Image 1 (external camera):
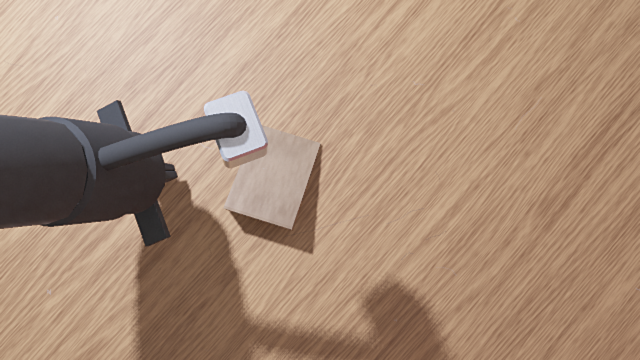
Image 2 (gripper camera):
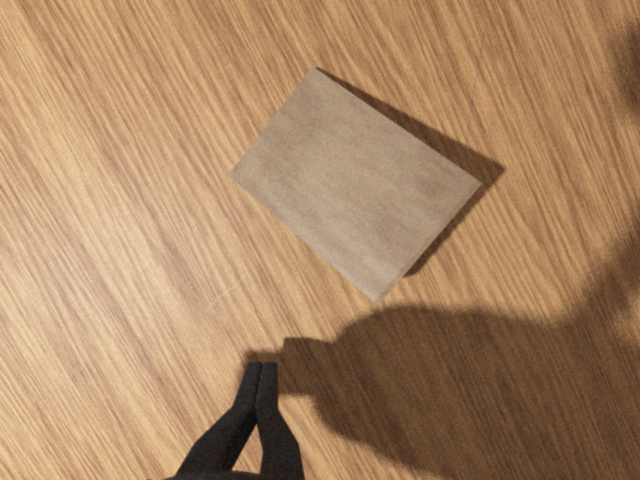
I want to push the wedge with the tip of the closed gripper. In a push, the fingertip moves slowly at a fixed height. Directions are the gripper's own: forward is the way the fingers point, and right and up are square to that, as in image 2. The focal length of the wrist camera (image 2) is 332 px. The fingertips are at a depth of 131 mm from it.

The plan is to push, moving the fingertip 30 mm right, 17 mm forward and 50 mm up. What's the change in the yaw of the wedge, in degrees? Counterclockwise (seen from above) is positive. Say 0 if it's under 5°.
0

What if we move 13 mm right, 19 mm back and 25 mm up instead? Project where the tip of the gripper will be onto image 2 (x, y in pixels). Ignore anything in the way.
(292, 359)
